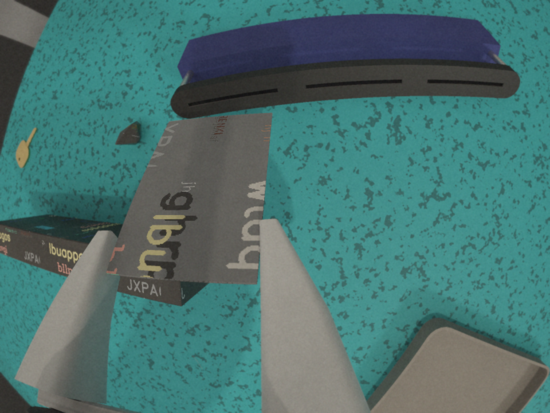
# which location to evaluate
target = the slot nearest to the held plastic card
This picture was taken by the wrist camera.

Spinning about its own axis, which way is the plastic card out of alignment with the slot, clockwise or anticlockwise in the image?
It's out clockwise.
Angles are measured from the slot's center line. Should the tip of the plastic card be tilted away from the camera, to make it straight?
No
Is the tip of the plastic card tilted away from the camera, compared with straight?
Yes
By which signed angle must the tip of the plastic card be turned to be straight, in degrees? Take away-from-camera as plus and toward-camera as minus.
-2°
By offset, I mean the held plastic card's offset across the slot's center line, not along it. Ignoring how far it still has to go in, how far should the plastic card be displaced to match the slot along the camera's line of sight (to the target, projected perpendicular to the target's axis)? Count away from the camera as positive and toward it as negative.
+6.6 mm
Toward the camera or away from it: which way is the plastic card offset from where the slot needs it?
Toward
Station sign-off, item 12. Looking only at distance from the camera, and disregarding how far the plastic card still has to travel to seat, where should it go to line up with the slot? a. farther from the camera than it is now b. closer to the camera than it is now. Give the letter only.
a
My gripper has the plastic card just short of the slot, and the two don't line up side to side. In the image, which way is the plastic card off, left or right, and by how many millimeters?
Left, 3.5 mm
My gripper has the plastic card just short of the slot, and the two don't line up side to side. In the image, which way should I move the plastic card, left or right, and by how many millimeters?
Right, 3.5 mm
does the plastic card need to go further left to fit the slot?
no
